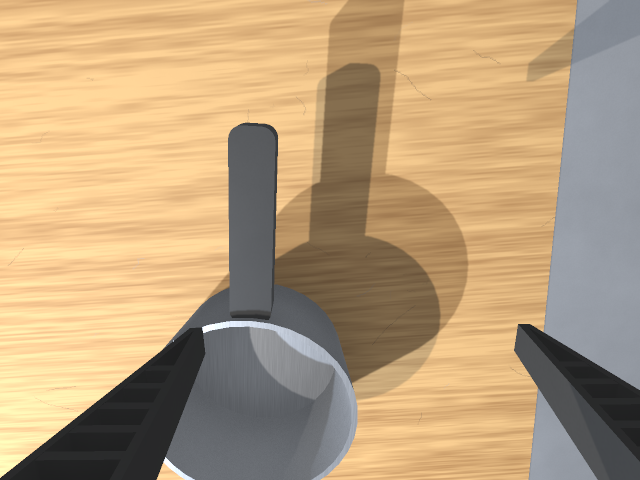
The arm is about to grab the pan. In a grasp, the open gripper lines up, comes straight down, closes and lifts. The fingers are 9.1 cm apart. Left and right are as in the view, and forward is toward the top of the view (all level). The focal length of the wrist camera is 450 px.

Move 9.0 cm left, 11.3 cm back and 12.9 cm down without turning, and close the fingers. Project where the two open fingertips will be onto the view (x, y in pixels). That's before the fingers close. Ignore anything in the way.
[129, 382] and [269, 380]

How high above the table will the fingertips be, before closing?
2.7 cm

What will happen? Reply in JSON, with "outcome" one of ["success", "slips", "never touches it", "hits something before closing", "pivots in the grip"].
{"outcome": "success"}

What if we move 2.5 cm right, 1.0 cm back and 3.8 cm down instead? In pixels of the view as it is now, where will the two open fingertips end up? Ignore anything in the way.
[297, 309] and [538, 306]

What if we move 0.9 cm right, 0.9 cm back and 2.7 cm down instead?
[249, 321] and [505, 318]
